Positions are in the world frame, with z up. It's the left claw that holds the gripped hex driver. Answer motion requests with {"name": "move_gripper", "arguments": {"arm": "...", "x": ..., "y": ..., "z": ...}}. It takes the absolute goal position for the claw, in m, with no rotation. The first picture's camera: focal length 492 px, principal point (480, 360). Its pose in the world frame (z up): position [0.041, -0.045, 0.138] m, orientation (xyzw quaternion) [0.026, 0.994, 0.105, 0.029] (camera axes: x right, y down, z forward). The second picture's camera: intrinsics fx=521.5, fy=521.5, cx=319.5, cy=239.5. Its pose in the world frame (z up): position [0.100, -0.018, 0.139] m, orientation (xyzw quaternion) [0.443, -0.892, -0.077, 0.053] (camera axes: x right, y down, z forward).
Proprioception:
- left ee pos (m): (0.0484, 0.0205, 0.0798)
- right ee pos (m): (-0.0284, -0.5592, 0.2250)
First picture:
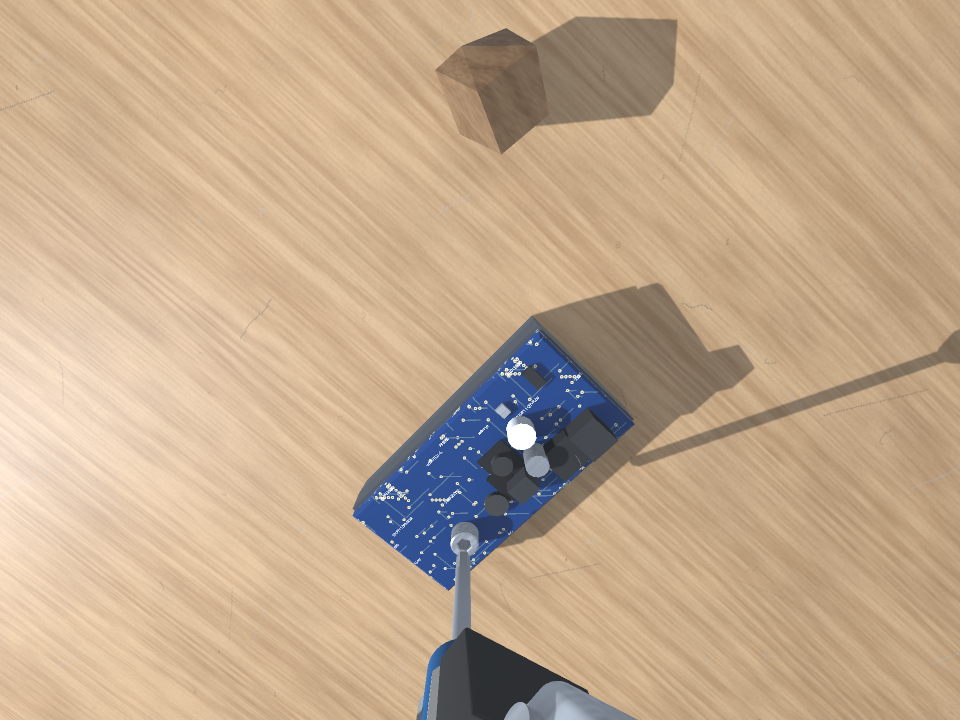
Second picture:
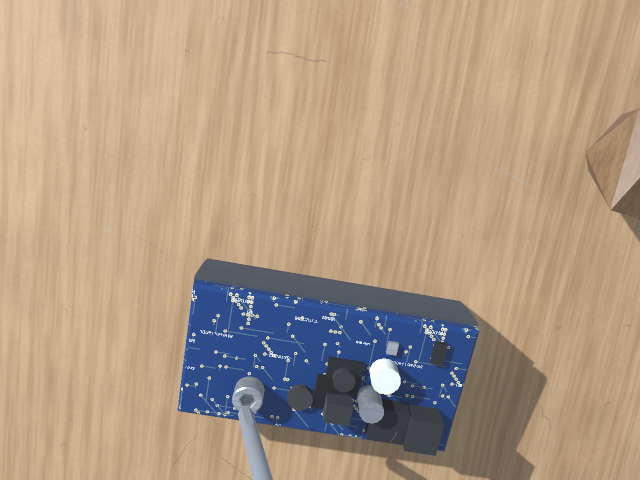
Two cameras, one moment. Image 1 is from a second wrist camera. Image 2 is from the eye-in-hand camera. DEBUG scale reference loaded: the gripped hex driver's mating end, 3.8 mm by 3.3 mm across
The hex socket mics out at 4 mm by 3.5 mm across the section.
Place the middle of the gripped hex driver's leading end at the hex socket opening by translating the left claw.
{"name": "move_gripper", "arguments": {"arm": "left", "x": 0.0485, "y": 0.0206, "z": 0.0742}}
